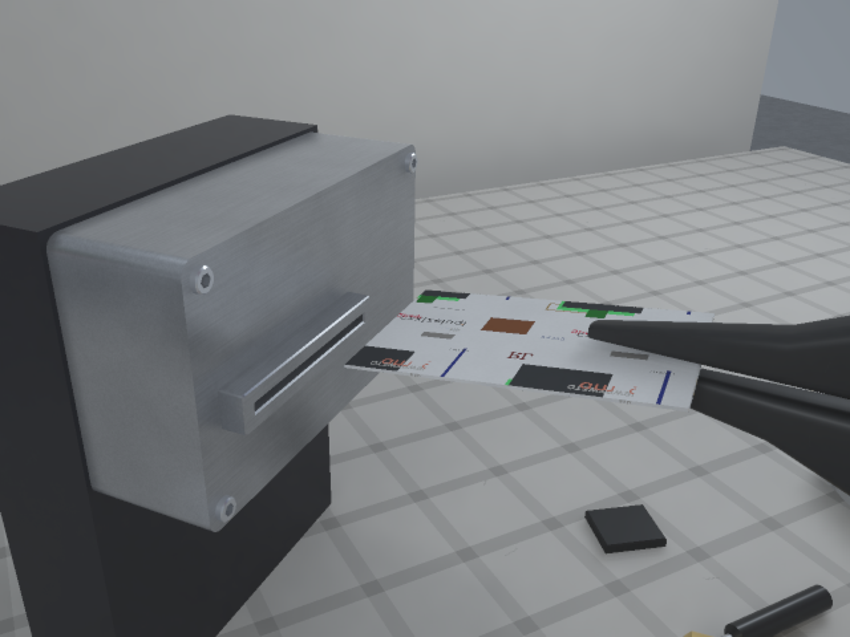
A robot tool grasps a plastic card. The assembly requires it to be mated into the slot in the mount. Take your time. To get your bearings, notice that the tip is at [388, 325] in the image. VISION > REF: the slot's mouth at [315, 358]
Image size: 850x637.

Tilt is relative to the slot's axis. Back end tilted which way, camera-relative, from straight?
Toward the camera.
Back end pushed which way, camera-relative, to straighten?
Away from the camera.
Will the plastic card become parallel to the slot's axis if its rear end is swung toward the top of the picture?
No
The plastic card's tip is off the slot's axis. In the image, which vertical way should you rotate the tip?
Up
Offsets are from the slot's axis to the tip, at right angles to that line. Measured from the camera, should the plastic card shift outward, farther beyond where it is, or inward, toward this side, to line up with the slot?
Inward
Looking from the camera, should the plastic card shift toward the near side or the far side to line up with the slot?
Near side
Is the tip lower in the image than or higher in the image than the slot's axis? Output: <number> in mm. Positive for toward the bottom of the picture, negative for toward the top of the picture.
-13.4
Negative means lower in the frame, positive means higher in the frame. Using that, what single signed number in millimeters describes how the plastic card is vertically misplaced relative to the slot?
+13.4 mm
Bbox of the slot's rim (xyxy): [255, 313, 363, 412]
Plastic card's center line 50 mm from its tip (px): [559, 342]
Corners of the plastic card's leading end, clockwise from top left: [346, 362], [423, 291], [423, 293], [346, 365]
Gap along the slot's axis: 9.0 mm
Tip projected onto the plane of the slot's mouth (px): [360, 319]
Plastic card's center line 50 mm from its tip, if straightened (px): [558, 361]
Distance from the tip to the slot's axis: 25.8 mm
